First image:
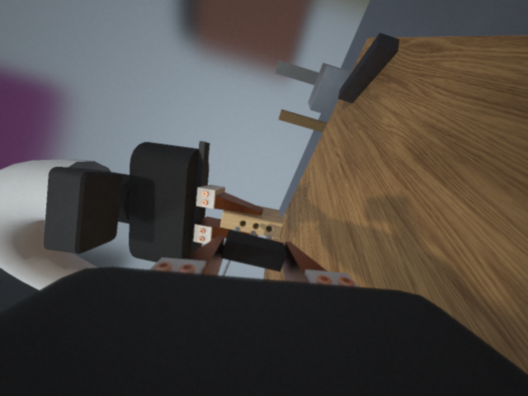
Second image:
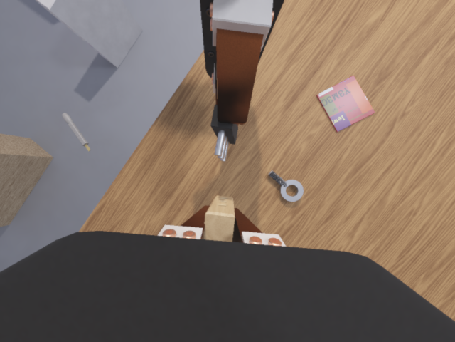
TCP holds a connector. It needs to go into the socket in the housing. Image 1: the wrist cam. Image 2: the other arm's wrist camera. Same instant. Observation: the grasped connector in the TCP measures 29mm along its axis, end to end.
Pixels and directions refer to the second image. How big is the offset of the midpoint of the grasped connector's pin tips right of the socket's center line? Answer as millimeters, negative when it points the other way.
-5

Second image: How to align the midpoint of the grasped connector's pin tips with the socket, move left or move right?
Right

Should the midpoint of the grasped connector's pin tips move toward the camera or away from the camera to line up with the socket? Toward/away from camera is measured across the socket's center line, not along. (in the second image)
Away

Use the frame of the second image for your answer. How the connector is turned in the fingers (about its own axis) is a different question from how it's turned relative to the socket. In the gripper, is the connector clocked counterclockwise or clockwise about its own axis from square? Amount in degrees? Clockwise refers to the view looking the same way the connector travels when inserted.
Clockwise, 11 degrees

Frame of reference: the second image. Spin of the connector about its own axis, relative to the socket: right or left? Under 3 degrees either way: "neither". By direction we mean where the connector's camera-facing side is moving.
Left

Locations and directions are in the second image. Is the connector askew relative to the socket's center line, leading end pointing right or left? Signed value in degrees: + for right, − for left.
-5

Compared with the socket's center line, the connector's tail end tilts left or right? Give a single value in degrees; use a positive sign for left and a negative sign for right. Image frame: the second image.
-5

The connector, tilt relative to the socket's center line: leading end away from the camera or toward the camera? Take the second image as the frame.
Toward

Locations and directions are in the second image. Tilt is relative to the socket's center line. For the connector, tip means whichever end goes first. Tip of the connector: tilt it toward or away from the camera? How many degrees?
Away, 3°
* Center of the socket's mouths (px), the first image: (256, 226)
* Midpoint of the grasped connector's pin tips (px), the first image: (253, 233)
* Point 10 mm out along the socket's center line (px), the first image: (256, 230)
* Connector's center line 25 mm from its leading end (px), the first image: (254, 252)
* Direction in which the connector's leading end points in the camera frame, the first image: [-0.05, -0.28, 0.96]
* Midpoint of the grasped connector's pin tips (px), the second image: (220, 158)
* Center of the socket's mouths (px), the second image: (223, 201)
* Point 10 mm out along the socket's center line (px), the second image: (224, 187)
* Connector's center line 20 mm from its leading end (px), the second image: (225, 130)
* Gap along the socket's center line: 30 mm
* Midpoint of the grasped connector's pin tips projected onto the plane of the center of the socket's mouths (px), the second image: (216, 201)
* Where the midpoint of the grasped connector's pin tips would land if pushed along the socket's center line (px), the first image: (254, 220)
